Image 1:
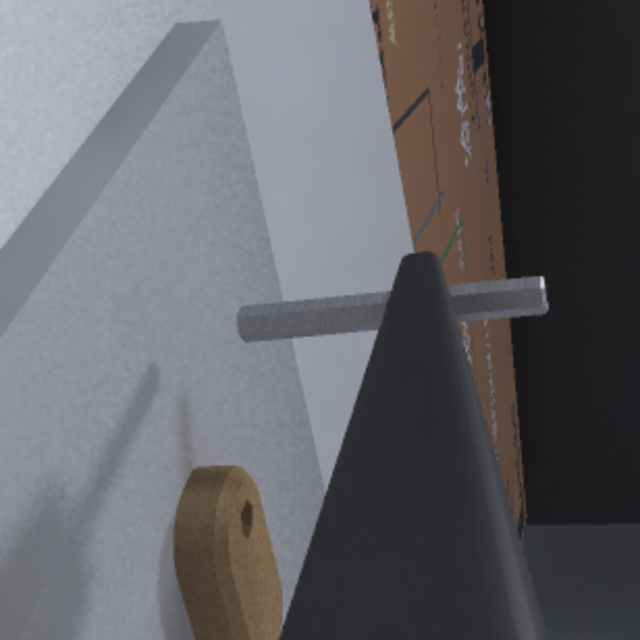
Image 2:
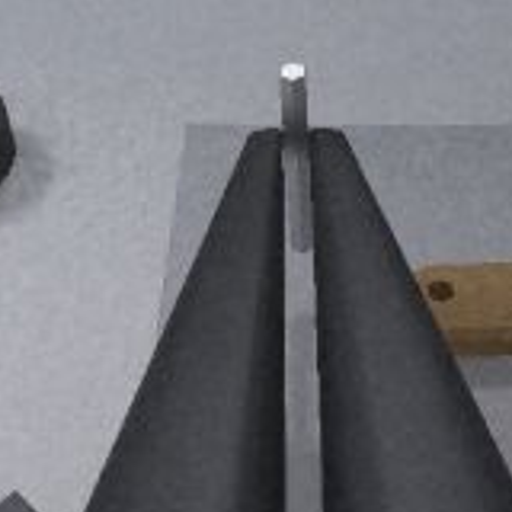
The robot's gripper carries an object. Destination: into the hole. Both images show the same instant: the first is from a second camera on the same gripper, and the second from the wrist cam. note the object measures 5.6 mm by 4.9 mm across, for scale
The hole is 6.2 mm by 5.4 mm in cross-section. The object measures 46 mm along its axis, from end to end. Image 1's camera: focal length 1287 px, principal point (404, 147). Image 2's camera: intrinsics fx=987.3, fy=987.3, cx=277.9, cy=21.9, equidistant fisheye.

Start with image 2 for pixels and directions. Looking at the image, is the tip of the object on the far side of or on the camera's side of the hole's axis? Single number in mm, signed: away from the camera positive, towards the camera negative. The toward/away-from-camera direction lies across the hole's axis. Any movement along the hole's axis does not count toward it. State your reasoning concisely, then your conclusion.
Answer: Image 2: tip at (302, 245), hole at (440, 290)
Image 1: tip at (241, 324), hole at (247, 519)
Let g be the gap along the axis, d the offset away from image 2's camera, and s the offset to the right in image 2
s ≈ -30.0 mm
In image 2 it looks 5.0 mm out along the axis: 0.62 g + 0.78 d + 0.09 s = 5.0
In image 1 it looks -1.7 mm out along the axis: 0.95 g + 0.24 d + 0.19 s = -1.7
Solving: g = 2.1 mm, d = 8.2 mm
So: +8.2
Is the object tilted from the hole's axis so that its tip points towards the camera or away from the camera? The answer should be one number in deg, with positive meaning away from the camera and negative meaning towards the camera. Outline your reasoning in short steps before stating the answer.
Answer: Tip at (302, 245)
30 mm back along its center line: (296, 139)
If it were straight, that would be at (301, 144)
The difference has a component of 5.6 px away from the camera
At about 3.57 px/mm, that's 5.6 / 3.57 = 1.6 mm
Its rear end leans asin(1.6 / 30) = 3° that way, so its tip points towards the camera
So: -3
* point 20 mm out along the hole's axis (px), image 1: (372, 518)
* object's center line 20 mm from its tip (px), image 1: (369, 312)
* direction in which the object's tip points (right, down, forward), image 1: [-0.98, 0.12, 0.15]
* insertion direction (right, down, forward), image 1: [-0.98, 0.06, 0.19]
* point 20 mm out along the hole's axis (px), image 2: (450, 227)
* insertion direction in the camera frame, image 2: [0.02, 0.80, 0.59]
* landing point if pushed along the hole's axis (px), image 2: (302, 252)
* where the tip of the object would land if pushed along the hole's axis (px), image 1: (227, 325)
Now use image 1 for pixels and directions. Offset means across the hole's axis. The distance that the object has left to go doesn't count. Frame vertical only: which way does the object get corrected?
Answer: Toward the bottom
